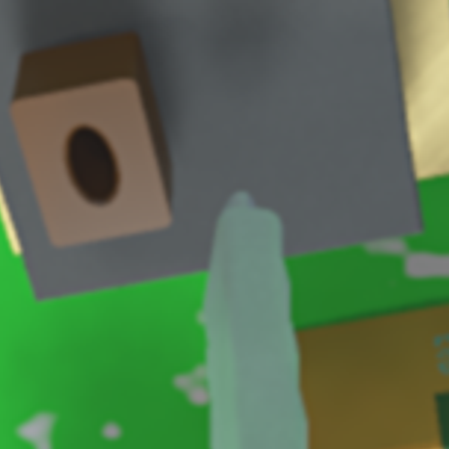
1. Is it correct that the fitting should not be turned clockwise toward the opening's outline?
Yes
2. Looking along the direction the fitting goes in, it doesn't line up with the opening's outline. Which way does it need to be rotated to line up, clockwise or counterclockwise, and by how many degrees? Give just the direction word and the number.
counterclockwise 20
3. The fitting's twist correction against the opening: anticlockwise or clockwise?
The twist correction is anticlockwise.
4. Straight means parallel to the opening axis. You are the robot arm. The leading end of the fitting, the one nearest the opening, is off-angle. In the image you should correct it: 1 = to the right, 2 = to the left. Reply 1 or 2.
1
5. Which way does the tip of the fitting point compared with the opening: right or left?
Left
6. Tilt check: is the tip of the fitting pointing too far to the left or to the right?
left
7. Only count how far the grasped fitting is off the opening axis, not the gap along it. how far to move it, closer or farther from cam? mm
closer, 3.3 mm
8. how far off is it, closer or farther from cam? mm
farther, 3.3 mm
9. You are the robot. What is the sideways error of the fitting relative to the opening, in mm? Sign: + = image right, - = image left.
+11.8 mm
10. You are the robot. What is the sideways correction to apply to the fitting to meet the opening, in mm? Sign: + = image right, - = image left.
-11.8 mm
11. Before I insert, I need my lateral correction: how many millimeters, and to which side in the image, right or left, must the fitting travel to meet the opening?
11.8 mm, left
